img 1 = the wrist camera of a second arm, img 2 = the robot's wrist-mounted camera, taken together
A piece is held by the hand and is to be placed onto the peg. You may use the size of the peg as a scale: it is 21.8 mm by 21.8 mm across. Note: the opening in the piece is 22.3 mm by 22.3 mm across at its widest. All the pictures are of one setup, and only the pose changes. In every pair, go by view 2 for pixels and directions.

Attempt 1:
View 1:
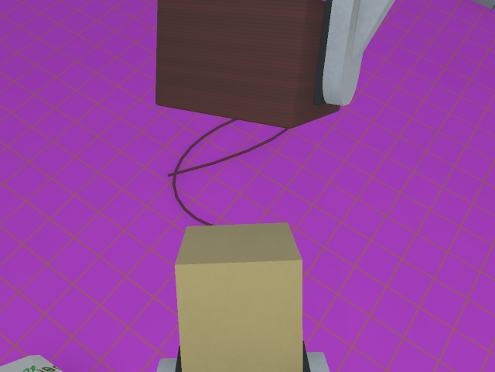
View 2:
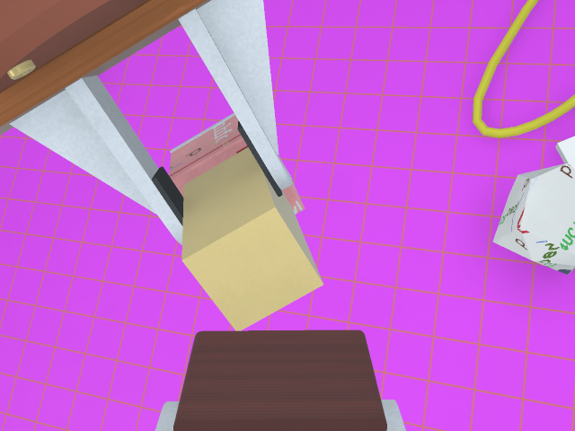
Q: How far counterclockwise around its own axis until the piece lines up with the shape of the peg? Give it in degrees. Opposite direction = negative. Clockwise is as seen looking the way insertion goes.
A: 29

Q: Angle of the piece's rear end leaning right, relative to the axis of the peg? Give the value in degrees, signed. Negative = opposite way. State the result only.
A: -8

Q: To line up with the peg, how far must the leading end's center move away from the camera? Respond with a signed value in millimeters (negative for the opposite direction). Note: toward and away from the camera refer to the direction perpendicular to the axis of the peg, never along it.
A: -11.3
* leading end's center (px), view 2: (280,397)

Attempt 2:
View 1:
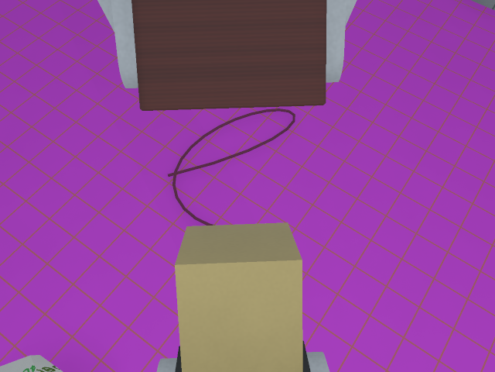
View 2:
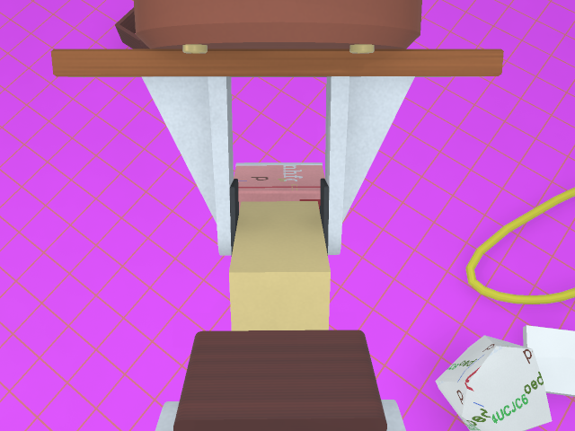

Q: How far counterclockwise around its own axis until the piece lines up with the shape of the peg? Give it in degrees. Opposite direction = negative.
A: 0

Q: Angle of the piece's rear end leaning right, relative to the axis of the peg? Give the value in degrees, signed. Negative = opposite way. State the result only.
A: 0

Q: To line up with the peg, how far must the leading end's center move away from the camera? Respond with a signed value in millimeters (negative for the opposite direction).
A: 0.0
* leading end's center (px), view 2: (280,397)
